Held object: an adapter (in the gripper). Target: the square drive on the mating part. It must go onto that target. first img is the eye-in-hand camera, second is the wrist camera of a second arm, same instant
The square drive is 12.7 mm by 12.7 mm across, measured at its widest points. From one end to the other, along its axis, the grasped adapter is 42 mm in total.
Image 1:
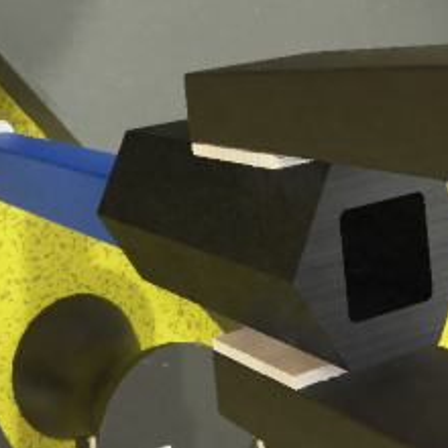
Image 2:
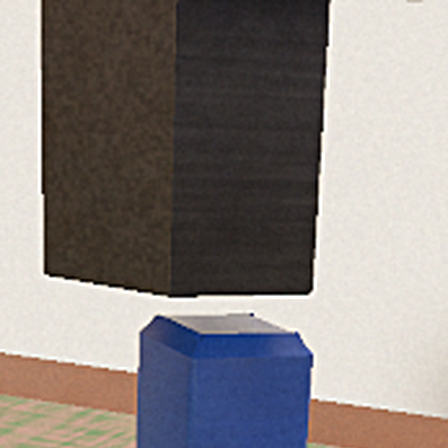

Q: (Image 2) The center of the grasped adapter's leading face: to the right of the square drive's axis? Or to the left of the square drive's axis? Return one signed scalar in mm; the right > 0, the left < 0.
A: -4.0
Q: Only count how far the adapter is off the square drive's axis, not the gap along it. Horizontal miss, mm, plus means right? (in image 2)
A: -4.0 mm
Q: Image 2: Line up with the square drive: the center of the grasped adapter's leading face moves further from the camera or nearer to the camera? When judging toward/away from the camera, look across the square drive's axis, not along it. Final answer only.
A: nearer
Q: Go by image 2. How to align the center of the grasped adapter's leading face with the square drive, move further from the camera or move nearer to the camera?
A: nearer
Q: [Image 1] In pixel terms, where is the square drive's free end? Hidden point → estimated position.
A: [170, 214]
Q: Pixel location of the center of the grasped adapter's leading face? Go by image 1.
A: [169, 196]
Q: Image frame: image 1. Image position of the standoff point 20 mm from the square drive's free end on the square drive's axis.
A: [253, 238]
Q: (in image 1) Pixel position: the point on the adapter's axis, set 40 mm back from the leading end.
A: [370, 251]
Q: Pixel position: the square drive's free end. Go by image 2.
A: [226, 323]
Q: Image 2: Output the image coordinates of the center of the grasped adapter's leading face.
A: [185, 273]
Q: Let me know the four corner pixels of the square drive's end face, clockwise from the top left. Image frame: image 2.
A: [151, 313], [251, 312], [302, 333], [198, 335]
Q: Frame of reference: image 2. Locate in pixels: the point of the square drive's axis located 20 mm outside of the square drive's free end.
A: [237, 94]
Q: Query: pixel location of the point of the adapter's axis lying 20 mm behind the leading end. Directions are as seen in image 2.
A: [191, 42]
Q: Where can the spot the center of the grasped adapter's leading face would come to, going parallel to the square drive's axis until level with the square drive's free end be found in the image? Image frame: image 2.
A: [183, 315]
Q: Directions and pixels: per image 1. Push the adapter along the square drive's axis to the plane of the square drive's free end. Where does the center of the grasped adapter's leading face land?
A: [155, 193]
